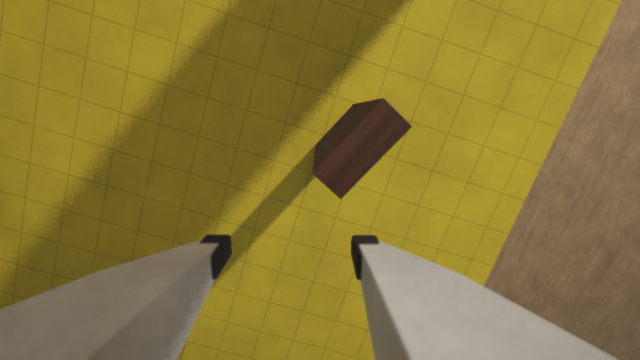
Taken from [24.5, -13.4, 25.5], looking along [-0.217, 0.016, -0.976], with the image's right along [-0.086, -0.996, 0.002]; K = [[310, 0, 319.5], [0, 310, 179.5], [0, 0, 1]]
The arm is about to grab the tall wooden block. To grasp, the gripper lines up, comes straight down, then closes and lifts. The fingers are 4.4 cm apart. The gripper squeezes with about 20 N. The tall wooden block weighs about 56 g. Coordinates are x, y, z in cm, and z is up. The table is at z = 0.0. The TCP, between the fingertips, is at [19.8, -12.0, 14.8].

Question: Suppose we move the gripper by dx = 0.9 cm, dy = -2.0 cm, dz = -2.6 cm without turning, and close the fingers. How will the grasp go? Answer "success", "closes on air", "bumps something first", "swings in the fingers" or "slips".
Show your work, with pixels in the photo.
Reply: Open fingertips: [289, 197] and [388, 197]
Their height above the table: 12.2 cm
Way in: clear.
Between the pads: nothing. They close 0.2 cm short of it.
Answer: closes on air
